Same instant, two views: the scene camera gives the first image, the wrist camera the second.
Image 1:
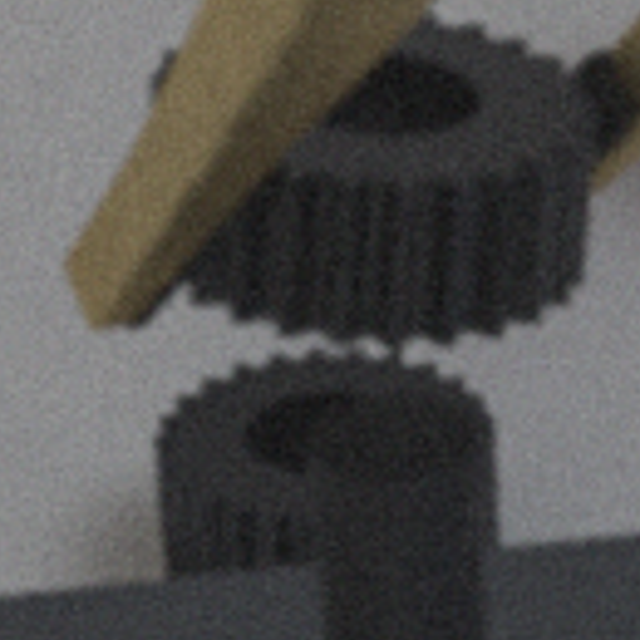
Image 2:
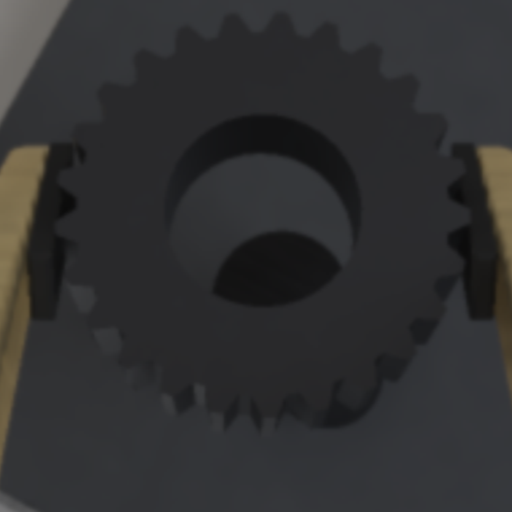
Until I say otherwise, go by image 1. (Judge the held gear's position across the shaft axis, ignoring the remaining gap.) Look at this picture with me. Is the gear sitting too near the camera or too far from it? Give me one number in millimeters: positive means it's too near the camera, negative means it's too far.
-1.6 mm
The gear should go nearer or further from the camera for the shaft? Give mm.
Nearer, 1.6 mm.
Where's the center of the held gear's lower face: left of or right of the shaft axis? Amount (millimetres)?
Left, 1.0 mm
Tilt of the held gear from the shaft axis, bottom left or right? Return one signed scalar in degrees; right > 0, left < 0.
-6
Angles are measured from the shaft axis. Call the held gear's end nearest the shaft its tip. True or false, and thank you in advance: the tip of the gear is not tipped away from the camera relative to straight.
True
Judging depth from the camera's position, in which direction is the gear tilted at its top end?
Away from the camera's position
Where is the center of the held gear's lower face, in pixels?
[366, 253]
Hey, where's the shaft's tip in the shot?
[393, 437]
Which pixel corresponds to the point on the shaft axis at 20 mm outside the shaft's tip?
[376, 154]
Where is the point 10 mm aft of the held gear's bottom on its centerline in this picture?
[375, 104]
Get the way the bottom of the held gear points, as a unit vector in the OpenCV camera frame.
[-0.11, 0.86, 0.49]
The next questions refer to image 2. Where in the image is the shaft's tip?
[280, 298]
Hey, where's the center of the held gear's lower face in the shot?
[261, 242]
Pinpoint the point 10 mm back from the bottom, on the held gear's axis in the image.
[262, 211]
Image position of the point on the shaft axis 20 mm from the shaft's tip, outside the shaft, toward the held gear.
[246, 246]
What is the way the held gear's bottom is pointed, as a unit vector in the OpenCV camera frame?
[-0.01, 0.25, 0.97]
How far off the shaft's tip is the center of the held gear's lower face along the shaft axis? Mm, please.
12.3 mm
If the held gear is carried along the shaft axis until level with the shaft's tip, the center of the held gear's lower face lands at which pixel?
[280, 274]
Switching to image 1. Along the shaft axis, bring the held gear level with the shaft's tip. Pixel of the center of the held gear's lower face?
[376, 425]
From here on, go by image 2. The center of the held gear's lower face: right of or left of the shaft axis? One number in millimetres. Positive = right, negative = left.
0.0
